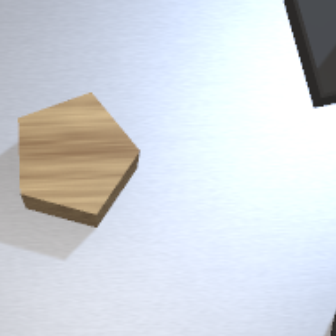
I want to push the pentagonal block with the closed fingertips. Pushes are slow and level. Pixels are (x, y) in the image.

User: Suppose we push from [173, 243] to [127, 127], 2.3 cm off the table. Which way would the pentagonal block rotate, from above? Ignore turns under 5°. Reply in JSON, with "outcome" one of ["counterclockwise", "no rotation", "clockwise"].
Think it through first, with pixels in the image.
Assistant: In the image, it goes mostly up.
The center of mass is at [74, 162]. Projected to the push's height, it's at [73, 156].
The push's line passes right of the center of mass.
Pushing up, right of the center of mass, turns it counterclockwise.
Answer: {"outcome": "counterclockwise"}
